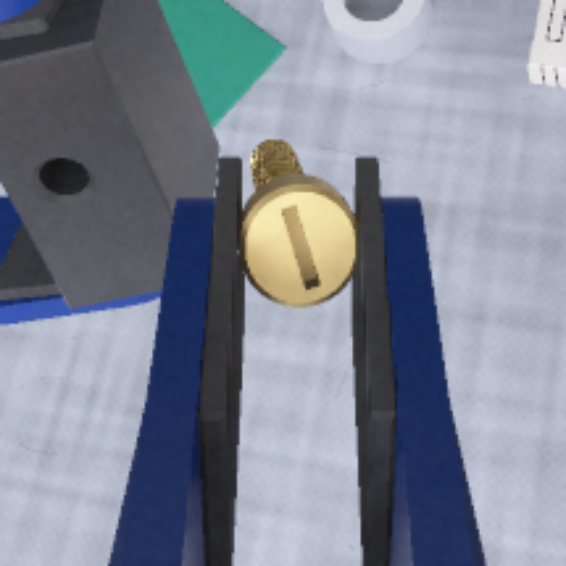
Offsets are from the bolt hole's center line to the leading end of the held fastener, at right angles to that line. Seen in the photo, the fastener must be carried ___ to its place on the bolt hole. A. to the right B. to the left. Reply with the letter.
B
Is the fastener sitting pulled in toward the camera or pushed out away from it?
Pulled in toward the camera, 15.1 mm.
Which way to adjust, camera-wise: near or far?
Far.
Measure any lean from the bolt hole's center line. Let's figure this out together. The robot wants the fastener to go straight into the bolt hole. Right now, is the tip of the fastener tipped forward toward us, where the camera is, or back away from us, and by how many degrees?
Back away from us, 33 degrees.
